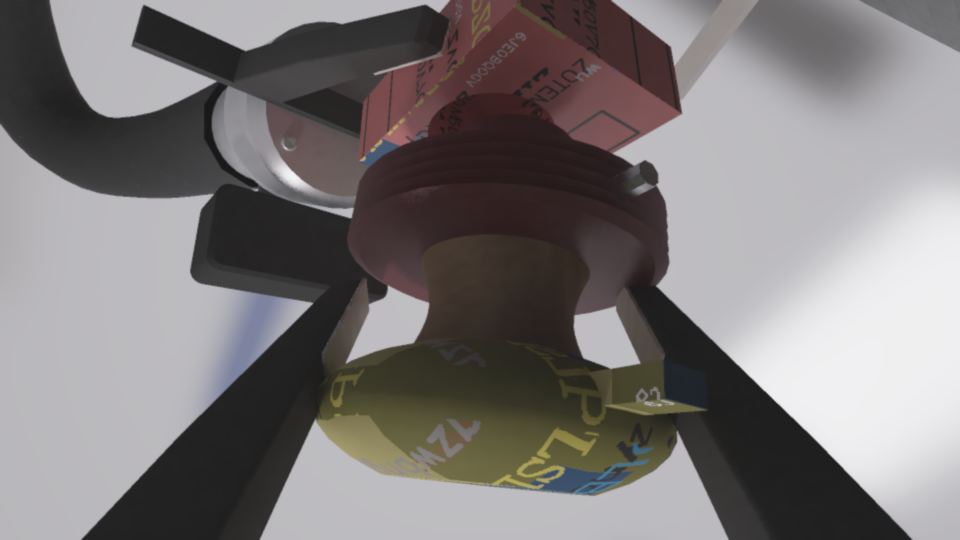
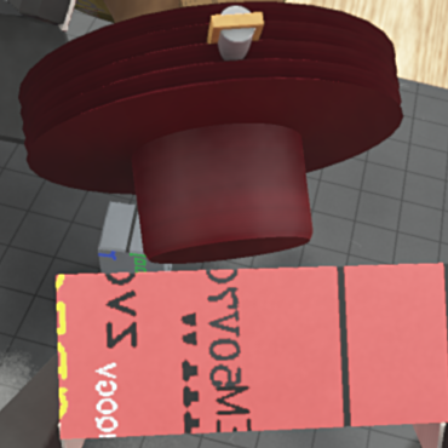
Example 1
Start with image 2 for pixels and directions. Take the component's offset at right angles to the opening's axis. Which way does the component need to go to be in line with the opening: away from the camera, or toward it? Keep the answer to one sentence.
It needs to go toward the camera.
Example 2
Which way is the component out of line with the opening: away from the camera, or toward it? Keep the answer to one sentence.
It is out of line away from the camera.
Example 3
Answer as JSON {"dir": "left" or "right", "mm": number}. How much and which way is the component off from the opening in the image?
{"dir": "right", "mm": 1.4}
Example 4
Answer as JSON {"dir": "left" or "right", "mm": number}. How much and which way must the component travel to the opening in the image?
{"dir": "left", "mm": 1.4}
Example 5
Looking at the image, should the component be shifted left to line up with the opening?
Yes
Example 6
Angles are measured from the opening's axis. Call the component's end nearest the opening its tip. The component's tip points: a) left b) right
b
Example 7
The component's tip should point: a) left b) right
a
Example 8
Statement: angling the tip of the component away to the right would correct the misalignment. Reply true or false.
false
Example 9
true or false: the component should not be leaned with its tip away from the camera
true
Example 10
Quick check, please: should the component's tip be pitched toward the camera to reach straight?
Yes
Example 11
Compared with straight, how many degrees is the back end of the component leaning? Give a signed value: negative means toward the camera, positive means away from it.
-2.3°
